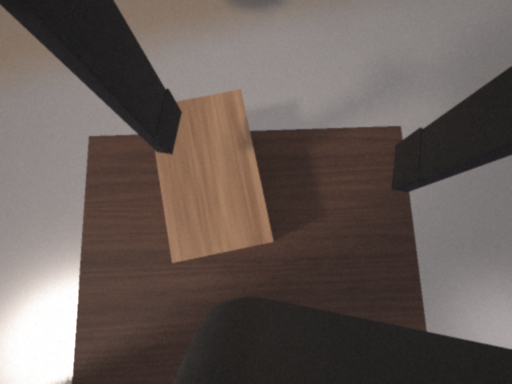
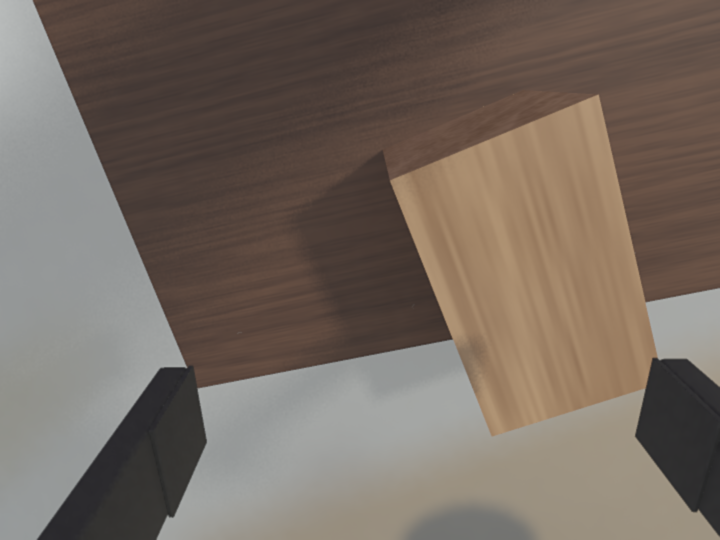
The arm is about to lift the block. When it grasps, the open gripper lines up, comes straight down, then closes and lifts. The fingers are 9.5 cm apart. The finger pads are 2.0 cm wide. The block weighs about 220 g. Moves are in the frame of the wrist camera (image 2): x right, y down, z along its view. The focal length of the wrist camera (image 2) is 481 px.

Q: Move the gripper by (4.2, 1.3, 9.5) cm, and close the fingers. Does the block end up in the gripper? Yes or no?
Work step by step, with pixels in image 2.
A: Open fingertips: (376, 372) and (608, 368)
Their height above the table: 3.0 cm
Way in: clear.
The fingers overlap it by 3.6 cm from their tips.
They meet a corner or a slope.
That's too steep for friction to hold.
Answer: No
